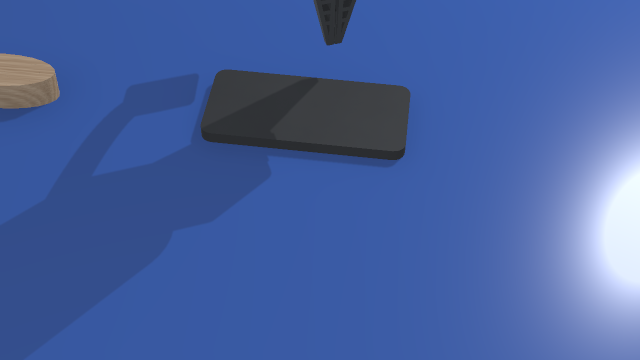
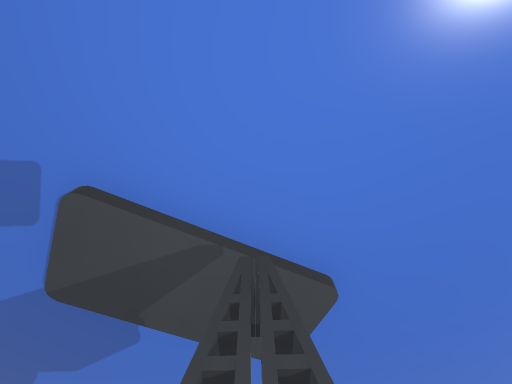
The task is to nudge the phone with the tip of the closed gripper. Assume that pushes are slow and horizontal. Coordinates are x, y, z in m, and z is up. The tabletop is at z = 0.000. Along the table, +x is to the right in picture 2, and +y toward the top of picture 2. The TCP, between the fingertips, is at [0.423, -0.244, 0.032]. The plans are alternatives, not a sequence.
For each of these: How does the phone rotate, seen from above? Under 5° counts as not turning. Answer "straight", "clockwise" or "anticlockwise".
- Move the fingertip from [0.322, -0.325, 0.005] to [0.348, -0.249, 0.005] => clockwise
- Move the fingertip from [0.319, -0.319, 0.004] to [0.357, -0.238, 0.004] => clockwise
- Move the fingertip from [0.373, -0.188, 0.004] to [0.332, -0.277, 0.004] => anticlockwise
